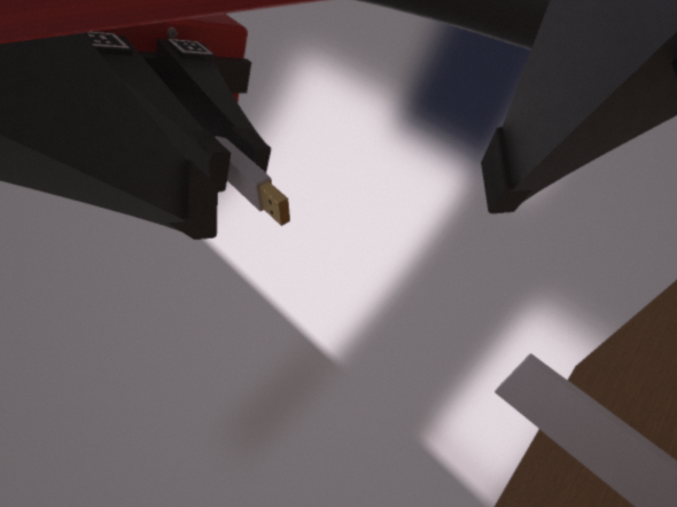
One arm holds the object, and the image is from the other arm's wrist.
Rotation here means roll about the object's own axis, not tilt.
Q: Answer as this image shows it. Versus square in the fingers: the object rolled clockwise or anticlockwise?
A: anticlockwise
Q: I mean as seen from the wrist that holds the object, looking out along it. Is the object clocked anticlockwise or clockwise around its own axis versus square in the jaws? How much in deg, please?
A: 19° clockwise
